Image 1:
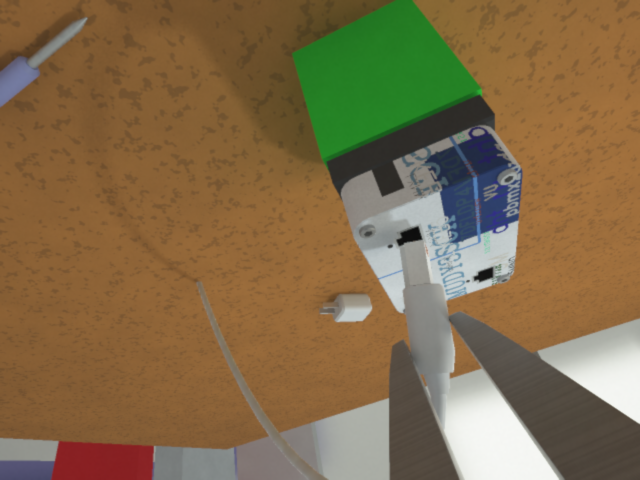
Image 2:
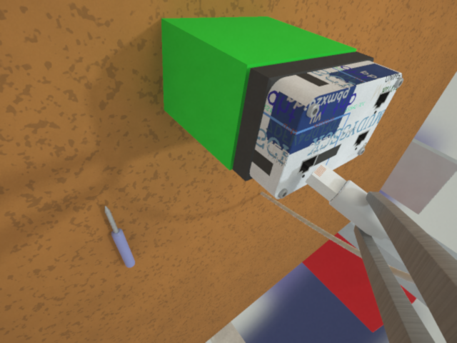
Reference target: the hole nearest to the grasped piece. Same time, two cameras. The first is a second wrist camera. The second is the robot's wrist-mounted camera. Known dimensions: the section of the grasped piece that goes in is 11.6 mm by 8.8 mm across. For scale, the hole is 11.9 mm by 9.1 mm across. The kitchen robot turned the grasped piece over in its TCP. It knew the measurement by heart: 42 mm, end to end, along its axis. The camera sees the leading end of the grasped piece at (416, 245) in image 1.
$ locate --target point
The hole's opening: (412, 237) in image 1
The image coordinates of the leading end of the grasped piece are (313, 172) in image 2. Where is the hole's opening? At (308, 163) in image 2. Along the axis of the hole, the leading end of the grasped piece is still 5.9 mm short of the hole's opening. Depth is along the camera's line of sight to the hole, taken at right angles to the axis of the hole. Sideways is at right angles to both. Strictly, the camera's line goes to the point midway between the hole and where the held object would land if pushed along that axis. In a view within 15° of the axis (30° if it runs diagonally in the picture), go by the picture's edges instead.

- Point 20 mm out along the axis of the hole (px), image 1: (431, 284)
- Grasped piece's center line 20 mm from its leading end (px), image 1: (425, 302)
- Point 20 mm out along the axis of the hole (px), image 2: (340, 186)
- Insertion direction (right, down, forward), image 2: [-0.61, -0.57, 0.55]
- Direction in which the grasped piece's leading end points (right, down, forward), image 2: [-0.73, -0.63, 0.26]
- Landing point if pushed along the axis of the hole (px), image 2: (304, 165)
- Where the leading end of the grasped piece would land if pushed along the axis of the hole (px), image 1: (410, 232)
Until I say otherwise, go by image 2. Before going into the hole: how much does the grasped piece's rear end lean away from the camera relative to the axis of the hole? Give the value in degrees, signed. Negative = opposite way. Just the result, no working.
18.4
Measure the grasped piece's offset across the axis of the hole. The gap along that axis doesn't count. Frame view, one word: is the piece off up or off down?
down
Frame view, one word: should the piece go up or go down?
up
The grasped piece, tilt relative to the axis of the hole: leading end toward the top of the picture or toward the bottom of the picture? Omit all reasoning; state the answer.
Up
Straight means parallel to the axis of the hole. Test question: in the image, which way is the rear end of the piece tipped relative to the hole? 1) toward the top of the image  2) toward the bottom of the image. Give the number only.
2
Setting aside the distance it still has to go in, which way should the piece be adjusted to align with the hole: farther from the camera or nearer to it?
Farther
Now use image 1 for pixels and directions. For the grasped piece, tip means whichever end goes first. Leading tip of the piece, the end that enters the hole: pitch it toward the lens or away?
Away
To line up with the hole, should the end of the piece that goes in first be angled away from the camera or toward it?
away
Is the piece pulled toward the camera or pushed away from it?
pulled
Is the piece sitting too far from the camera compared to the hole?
No
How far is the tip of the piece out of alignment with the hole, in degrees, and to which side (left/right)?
12.8 degrees, right
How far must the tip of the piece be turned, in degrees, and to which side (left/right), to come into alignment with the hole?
12.8 degrees, left
